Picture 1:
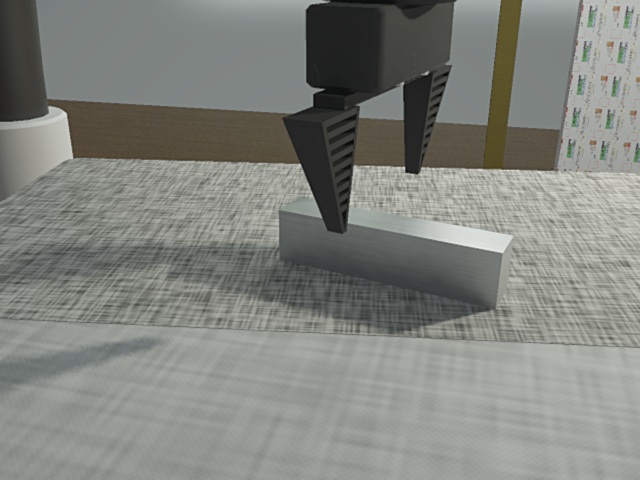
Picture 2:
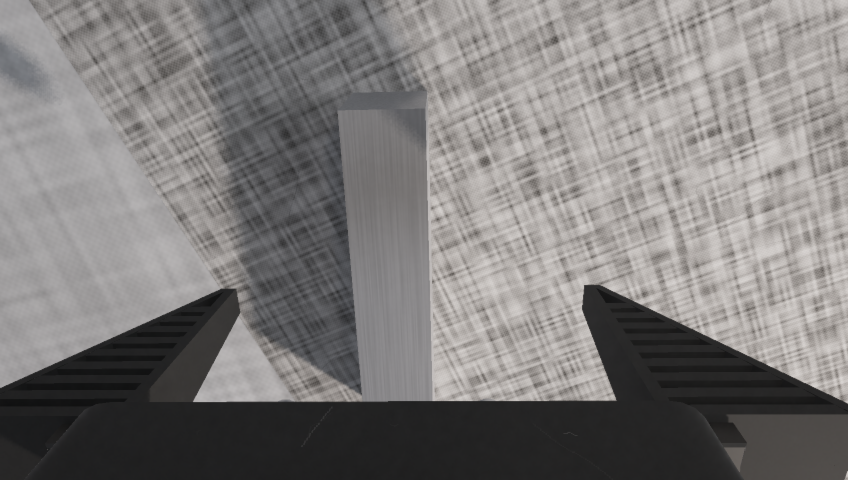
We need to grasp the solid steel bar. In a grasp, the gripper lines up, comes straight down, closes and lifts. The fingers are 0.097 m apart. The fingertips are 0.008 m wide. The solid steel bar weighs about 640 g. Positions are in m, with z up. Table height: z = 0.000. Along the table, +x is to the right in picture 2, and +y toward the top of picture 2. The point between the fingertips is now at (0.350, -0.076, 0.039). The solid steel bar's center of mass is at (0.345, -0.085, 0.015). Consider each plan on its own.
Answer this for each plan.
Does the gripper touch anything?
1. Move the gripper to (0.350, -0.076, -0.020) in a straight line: Yes.
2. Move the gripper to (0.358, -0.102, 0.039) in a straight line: No.
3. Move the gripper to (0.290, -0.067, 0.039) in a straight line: No.
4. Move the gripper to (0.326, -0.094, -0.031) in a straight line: Yes.
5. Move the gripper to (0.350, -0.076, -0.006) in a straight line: Yes.
